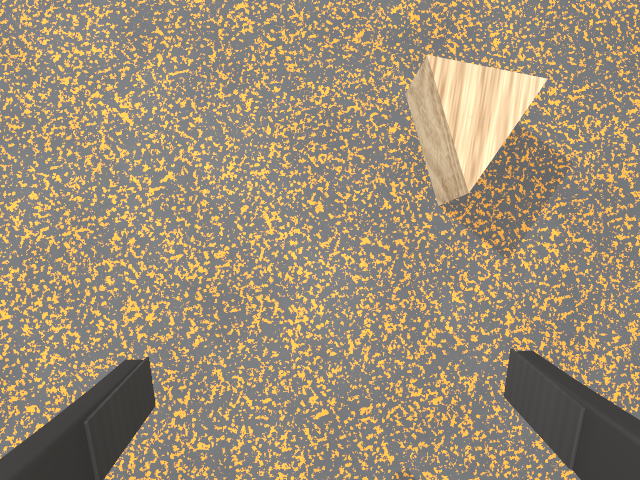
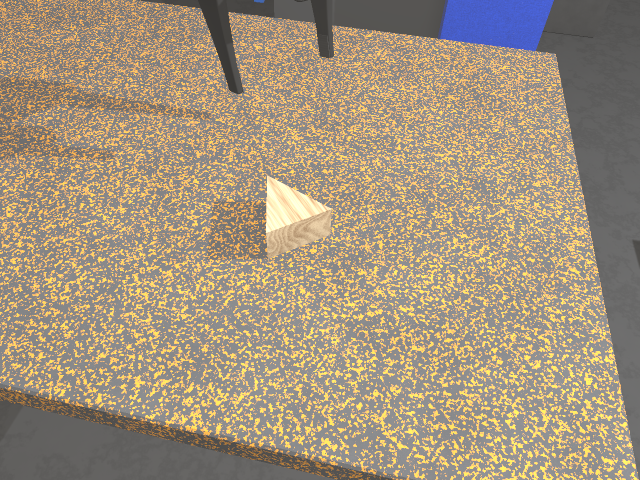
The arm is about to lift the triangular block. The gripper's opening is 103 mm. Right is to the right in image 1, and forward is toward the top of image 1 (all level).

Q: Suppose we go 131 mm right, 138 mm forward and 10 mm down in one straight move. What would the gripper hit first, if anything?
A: Nothing
